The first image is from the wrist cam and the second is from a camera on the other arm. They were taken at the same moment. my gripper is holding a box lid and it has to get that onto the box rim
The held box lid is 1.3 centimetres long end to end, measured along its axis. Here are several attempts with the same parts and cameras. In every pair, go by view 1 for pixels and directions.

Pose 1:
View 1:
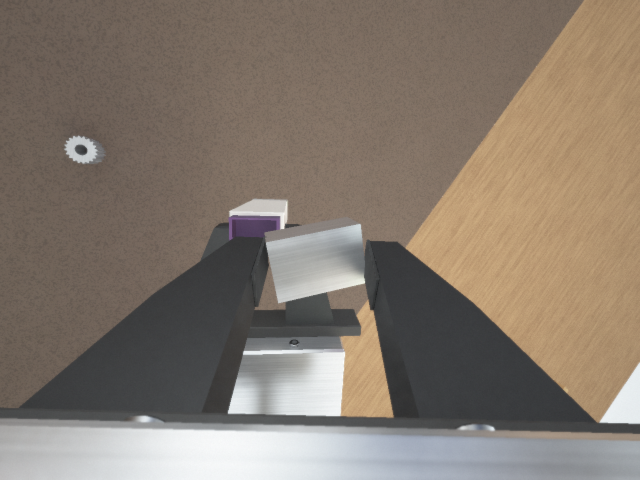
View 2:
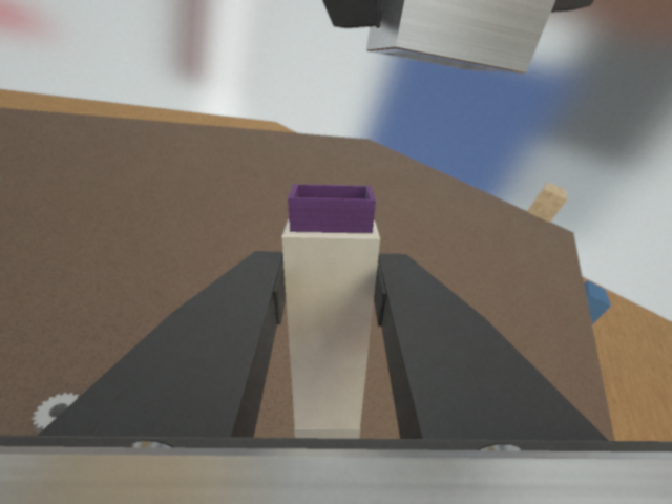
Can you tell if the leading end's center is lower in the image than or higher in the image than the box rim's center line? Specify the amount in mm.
Lower, 1.6 mm
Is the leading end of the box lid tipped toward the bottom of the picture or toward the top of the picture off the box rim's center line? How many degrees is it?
Up, 2.1°
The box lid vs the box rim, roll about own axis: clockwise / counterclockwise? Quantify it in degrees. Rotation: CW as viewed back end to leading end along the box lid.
Counterclockwise, 11.0°
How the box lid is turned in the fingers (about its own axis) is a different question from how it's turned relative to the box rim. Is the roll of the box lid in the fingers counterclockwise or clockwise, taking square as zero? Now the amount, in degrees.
Counterclockwise, 10.6°

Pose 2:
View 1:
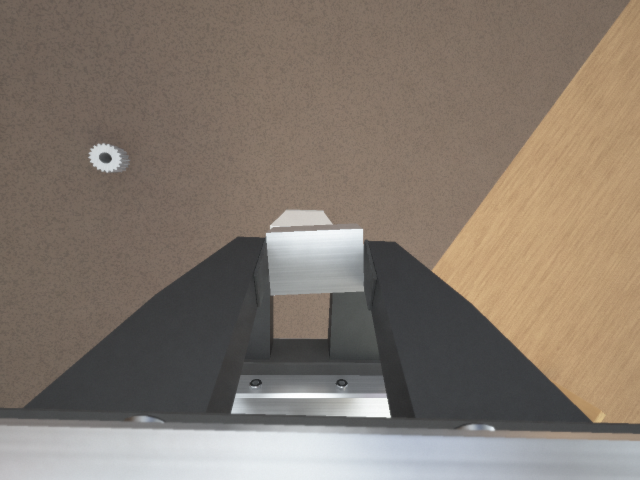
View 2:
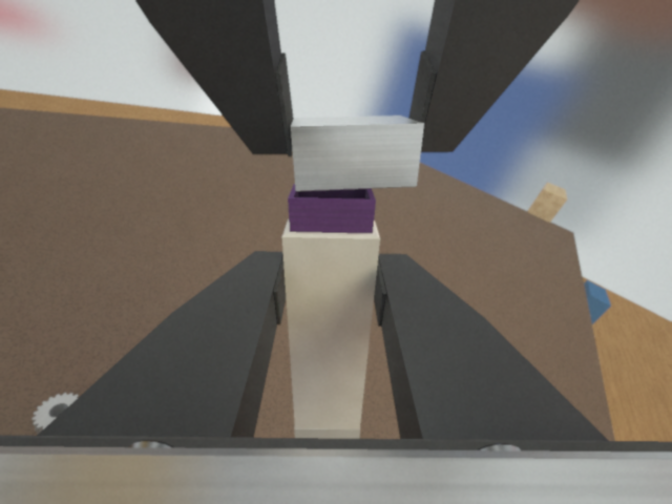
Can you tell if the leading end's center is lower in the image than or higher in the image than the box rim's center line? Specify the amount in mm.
Higher, 0.5 mm
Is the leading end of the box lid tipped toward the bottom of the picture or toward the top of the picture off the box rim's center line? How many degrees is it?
Up, 0.1°
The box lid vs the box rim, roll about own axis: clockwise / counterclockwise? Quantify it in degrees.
Counterclockwise, 4.4°
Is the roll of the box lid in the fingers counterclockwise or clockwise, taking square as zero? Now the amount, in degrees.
Counterclockwise, 4.4°

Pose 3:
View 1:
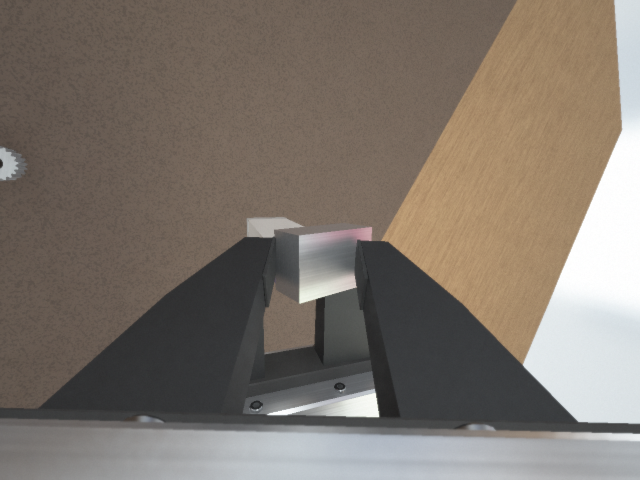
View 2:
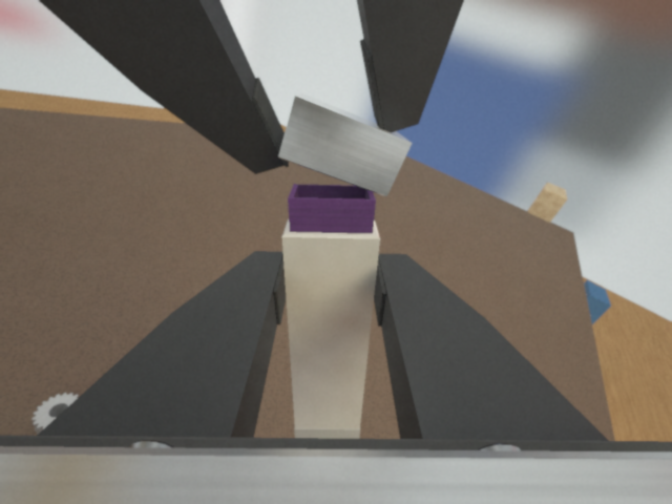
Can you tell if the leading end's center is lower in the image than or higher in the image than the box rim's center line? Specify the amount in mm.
Higher, 5.3 mm
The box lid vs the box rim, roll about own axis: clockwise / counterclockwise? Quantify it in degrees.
Counterclockwise, 0.5°
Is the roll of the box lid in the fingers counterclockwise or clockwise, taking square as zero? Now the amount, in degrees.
Counterclockwise, 2.3°

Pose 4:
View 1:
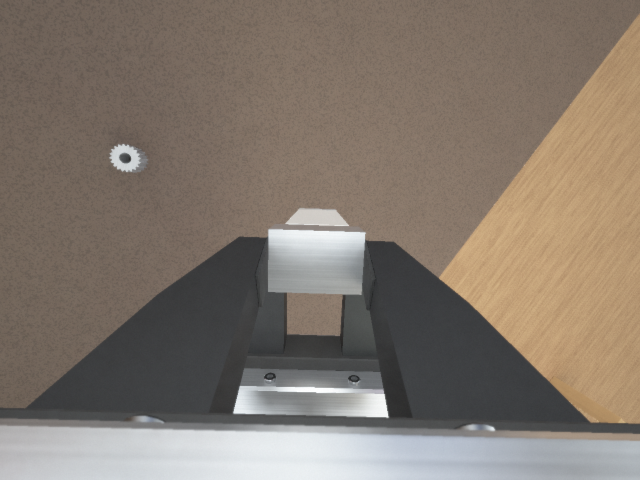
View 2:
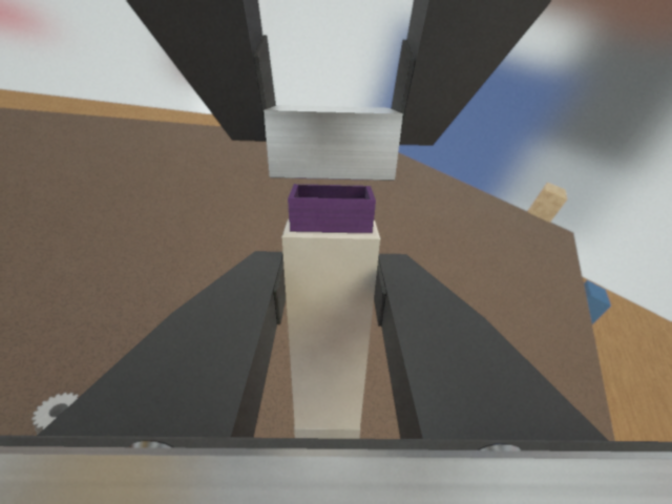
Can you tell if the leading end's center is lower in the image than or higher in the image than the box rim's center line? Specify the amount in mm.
0.0 mm
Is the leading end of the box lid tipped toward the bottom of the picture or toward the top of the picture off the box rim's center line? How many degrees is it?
0.0°
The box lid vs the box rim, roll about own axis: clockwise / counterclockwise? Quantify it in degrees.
0.0°
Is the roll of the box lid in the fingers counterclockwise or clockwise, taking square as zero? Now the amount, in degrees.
0.0°

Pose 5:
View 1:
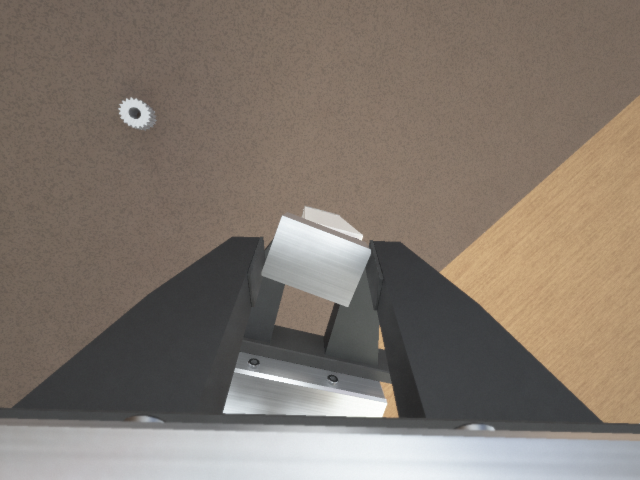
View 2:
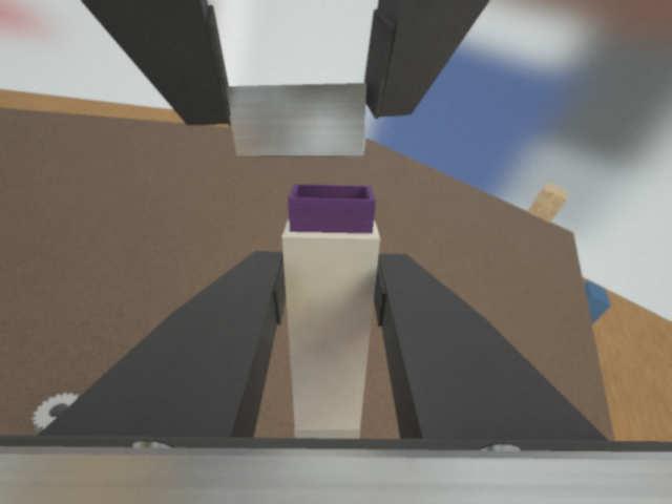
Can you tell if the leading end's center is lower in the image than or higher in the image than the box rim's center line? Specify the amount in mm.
Higher, 1.8 mm
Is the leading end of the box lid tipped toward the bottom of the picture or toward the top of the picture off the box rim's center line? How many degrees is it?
Down, 0.4°
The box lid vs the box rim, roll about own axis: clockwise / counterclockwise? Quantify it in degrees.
Clockwise, 6.0°
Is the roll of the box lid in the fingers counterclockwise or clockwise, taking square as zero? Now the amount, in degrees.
Clockwise, 19.2°

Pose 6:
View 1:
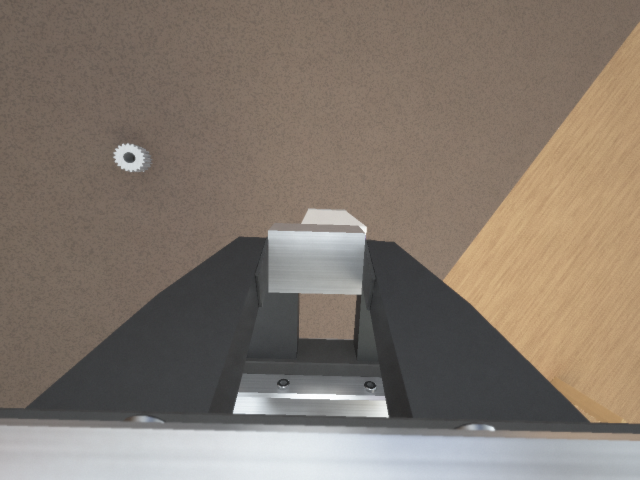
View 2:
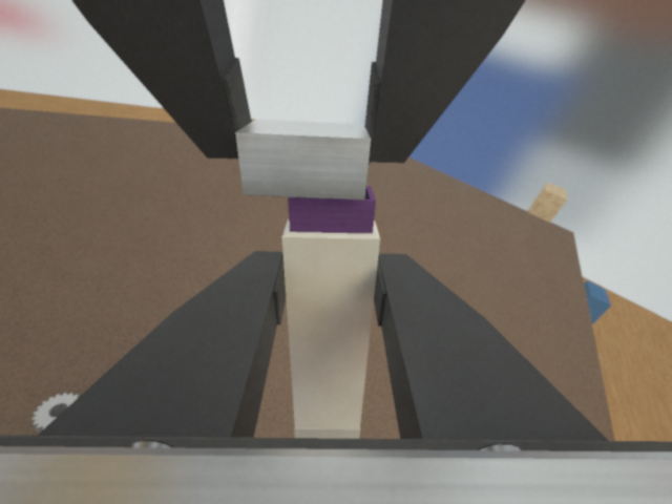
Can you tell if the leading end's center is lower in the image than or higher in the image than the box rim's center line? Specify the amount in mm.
Higher, 0.4 mm
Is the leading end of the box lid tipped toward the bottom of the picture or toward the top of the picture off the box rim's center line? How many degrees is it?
Up, 2.6°
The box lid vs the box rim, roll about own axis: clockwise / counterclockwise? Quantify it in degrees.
0.0°
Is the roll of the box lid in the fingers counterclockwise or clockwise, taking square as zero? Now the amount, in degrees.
0.0°
